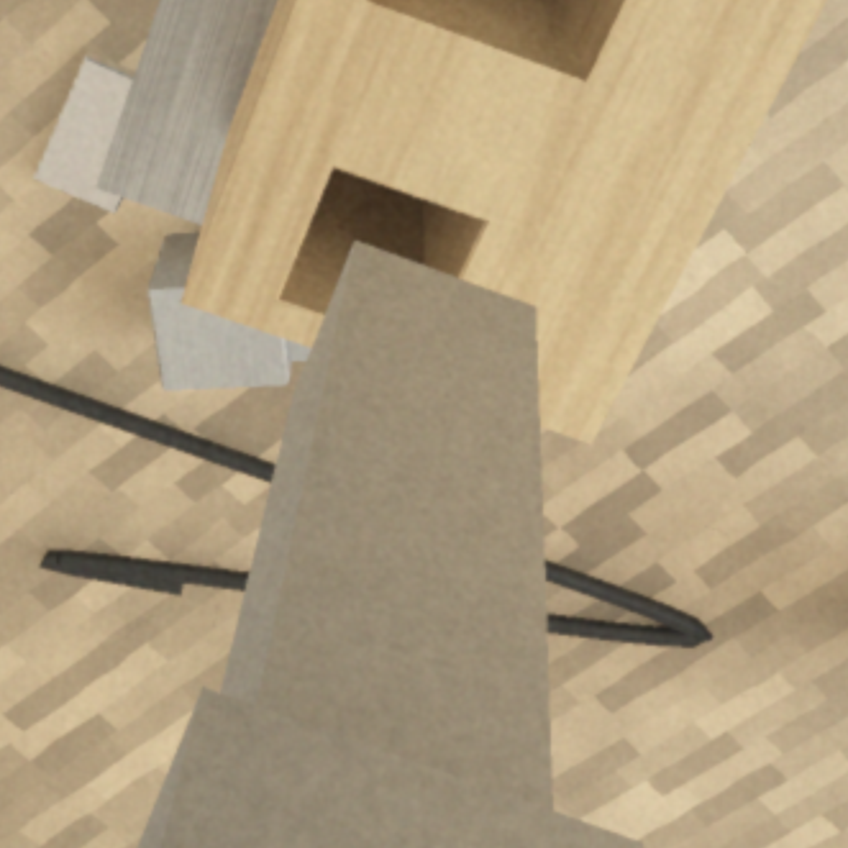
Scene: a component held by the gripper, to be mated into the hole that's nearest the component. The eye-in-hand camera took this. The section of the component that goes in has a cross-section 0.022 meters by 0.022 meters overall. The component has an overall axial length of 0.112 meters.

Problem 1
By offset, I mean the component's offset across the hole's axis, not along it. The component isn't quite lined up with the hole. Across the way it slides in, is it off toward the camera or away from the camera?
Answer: toward
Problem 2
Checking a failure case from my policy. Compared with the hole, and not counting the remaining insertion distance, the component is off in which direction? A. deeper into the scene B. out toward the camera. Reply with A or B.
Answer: B
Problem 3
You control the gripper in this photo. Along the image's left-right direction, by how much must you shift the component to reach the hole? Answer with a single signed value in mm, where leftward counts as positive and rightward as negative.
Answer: +4 mm
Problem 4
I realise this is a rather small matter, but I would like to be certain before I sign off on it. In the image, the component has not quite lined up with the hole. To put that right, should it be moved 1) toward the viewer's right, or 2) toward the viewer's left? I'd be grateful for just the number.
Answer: 2
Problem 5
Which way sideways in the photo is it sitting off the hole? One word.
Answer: right
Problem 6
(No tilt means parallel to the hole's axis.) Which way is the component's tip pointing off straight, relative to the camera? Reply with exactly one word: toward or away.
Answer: away
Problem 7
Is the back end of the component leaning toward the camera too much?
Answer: Yes
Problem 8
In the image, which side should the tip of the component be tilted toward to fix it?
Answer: Left
